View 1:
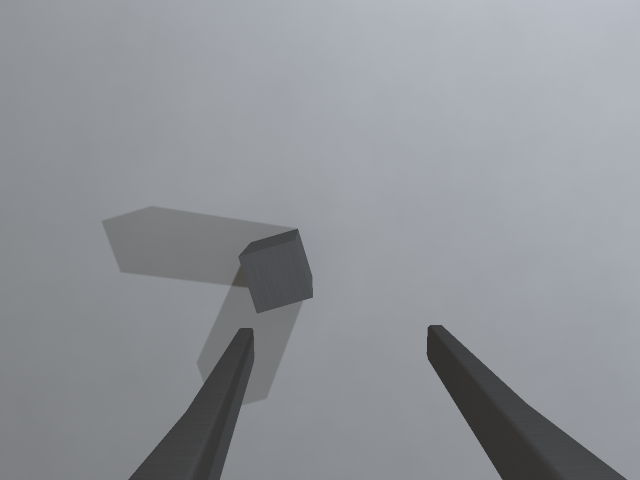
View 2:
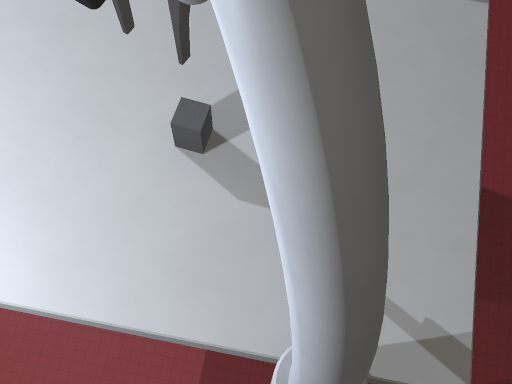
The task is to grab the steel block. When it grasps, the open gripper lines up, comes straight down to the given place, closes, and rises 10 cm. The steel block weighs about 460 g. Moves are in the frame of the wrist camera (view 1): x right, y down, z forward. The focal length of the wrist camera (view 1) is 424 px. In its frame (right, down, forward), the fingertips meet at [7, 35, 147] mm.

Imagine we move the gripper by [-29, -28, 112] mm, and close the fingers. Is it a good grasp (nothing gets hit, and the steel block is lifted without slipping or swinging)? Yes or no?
Yes

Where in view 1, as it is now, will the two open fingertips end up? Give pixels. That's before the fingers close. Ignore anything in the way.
[234, 253] and [332, 252]

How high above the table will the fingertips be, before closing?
31 mm

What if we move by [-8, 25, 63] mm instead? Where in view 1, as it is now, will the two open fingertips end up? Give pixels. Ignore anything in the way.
[256, 363] and [378, 360]

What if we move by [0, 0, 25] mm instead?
[263, 328] and [411, 326]
